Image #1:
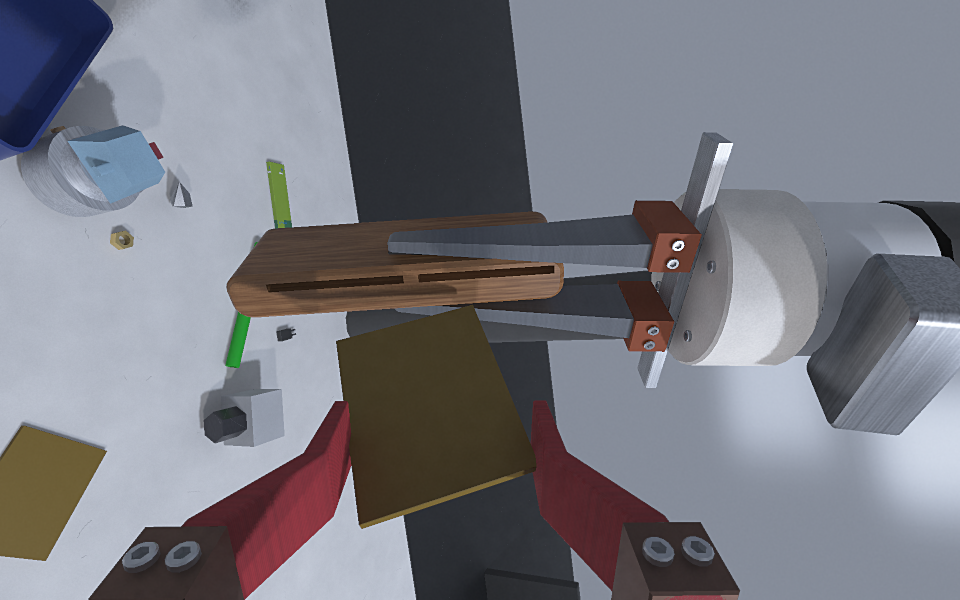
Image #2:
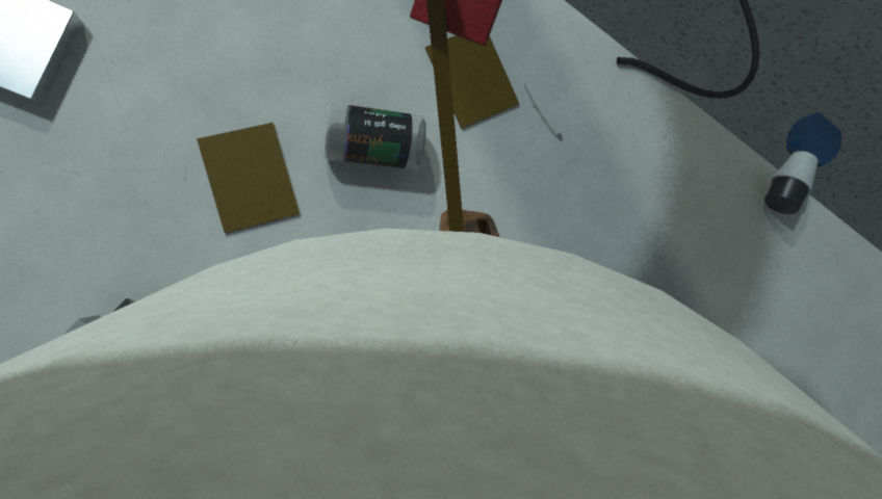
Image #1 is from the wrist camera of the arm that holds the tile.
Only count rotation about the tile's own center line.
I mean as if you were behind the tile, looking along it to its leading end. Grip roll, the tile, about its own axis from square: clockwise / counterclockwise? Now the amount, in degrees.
counterclockwise, 4°
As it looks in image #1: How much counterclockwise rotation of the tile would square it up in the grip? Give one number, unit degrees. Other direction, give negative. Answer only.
-4
